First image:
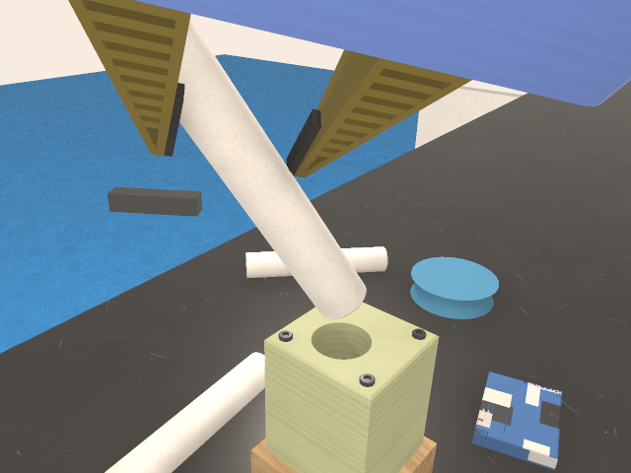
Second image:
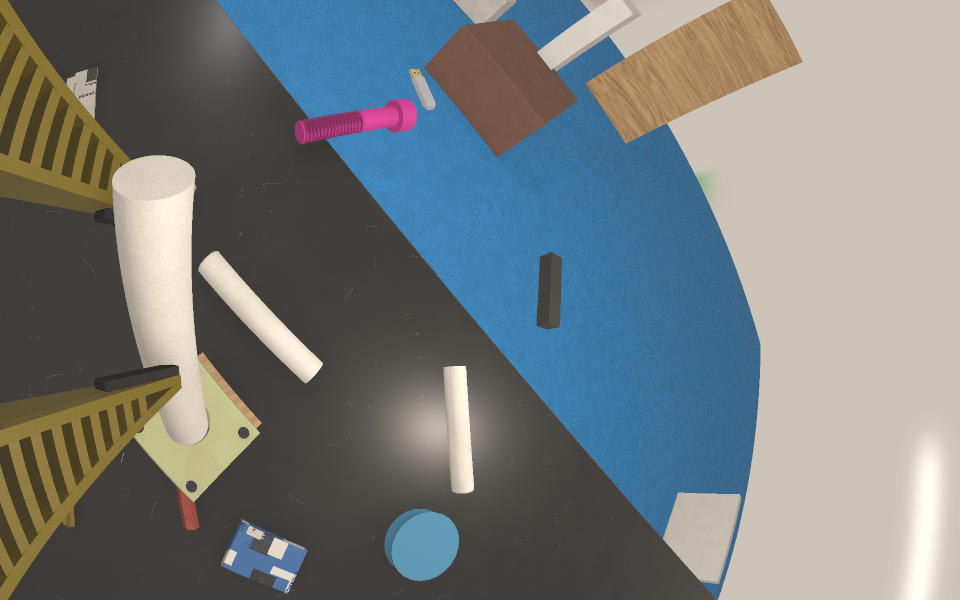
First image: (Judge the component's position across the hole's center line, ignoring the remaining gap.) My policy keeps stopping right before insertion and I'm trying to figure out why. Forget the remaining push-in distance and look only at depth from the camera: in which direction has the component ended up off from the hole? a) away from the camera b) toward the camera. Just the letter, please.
a
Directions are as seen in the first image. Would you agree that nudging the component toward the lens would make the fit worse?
No
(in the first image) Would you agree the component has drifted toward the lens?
No
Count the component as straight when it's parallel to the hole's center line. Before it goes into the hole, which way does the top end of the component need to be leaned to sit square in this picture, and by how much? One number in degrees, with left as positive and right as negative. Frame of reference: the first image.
-30°
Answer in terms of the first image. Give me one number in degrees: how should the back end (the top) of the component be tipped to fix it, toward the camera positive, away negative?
-10°
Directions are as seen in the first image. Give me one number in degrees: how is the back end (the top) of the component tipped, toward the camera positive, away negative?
+10°
